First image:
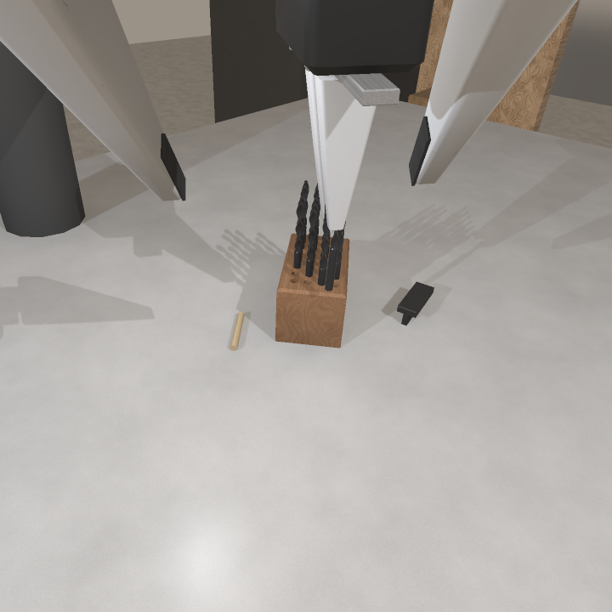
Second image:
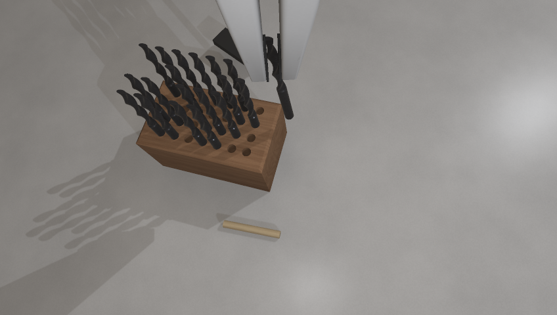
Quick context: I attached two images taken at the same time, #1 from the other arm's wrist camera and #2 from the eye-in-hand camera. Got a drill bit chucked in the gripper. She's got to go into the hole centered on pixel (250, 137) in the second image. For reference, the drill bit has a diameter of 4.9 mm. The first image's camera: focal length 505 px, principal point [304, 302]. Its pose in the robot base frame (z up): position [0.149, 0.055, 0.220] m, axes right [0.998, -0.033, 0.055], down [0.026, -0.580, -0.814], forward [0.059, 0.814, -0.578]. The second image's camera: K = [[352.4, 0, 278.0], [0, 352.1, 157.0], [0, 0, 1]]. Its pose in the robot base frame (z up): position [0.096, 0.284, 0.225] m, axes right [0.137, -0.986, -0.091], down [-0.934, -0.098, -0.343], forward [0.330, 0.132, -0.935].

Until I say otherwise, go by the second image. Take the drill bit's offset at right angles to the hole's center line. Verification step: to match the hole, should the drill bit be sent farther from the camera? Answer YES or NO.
NO

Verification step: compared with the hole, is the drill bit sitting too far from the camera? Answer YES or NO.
YES

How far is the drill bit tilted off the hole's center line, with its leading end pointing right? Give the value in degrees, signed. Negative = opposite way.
+4

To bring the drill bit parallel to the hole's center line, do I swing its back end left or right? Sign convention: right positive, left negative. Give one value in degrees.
+4

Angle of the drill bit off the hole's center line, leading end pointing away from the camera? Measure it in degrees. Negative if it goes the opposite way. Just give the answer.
-4

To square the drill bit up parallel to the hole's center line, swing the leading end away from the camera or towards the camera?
away
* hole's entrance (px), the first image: [307, 282]
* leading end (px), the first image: [328, 289]
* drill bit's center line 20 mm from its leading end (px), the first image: [332, 259]
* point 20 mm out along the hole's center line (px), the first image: [309, 255]
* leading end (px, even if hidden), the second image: [289, 116]
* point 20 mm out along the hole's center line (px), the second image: [244, 122]
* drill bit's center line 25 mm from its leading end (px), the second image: [282, 90]
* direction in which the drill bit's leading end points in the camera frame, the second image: [0.17, 0.38, 0.91]
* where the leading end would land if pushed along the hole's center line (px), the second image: [290, 123]
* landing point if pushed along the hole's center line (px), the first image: [327, 301]
